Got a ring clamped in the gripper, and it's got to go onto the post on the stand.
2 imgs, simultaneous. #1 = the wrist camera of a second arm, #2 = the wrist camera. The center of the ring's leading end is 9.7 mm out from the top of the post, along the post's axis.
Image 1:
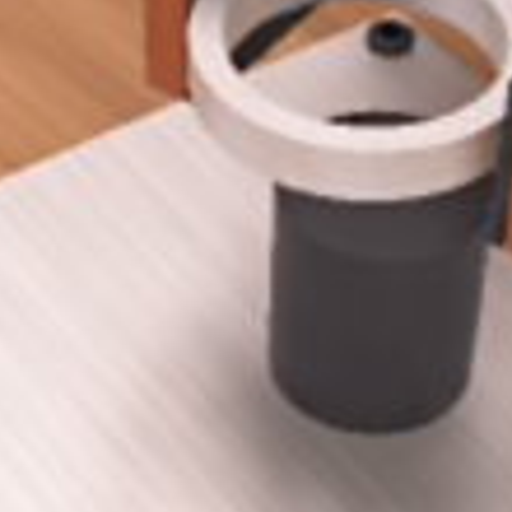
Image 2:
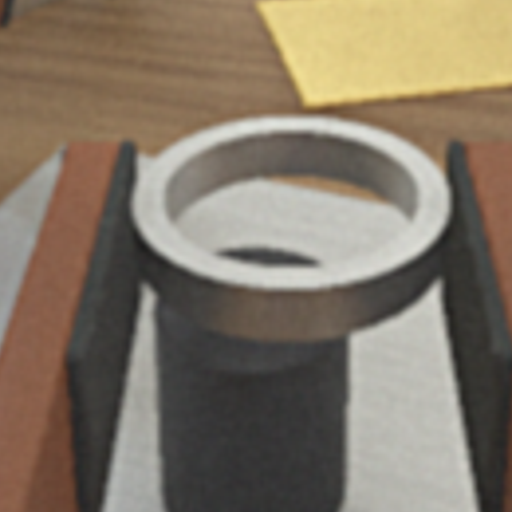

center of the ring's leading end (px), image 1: (362, 84)
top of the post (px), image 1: (385, 182)
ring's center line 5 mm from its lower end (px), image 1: (365, 45)
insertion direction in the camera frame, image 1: [0.00, 0.62, 0.78]
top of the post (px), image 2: (252, 304)
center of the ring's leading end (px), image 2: (291, 243)
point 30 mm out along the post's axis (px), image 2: (249, 73)
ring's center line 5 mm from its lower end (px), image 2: (291, 204)
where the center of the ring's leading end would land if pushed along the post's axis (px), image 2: (291, 314)
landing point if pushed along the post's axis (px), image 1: (357, 155)
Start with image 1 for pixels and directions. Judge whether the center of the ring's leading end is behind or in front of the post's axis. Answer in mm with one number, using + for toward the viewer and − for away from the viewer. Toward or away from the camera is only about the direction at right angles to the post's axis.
-3.8
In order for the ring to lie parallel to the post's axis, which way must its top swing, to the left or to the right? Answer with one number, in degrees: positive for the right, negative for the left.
0.2
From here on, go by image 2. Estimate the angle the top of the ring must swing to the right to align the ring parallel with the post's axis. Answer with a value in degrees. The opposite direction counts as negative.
0.2
